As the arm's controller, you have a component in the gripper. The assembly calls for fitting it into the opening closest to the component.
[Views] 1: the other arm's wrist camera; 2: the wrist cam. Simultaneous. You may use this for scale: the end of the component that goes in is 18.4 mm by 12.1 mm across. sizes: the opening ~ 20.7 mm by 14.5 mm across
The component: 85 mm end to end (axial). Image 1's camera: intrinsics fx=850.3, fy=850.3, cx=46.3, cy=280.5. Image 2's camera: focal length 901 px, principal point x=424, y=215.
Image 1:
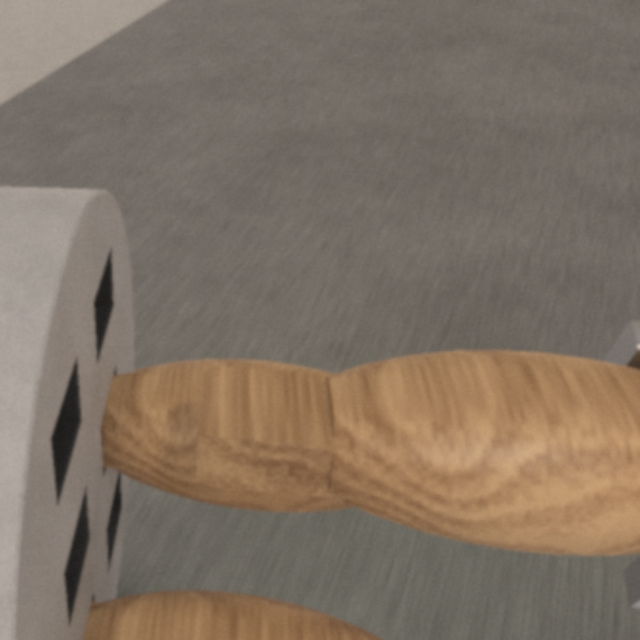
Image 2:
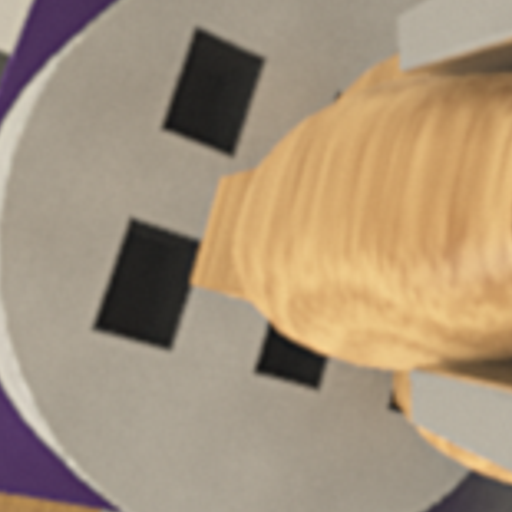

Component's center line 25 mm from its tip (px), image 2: x=298, y=234
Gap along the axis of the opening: 21.8 mm
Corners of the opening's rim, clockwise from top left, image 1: x=76, y=359, x=81, y=420, x=57, y=502, x=51, y=438
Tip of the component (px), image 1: x=198, y=423
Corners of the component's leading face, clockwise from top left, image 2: x=217, y=188, x=272, y=206, x=249, y=294, x=192, y=278
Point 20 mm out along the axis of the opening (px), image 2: x=185, y=288
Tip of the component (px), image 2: x=233, y=241
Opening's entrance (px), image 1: x=67, y=428
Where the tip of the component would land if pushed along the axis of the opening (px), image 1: x=79, y=412
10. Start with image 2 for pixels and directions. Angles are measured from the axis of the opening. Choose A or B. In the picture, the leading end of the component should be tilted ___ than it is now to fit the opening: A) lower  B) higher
B
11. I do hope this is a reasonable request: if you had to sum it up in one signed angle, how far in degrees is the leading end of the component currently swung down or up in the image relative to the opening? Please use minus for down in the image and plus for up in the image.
-2°
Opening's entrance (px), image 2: x=151, y=284
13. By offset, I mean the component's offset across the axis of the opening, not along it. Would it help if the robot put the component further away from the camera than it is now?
No
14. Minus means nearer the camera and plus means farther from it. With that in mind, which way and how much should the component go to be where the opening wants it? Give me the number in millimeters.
-7.3 mm
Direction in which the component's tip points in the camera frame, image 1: [-0.98, -0.05, 0.19]
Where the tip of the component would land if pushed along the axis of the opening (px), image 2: x=192, y=242
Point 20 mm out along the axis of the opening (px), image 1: x=183, y=440
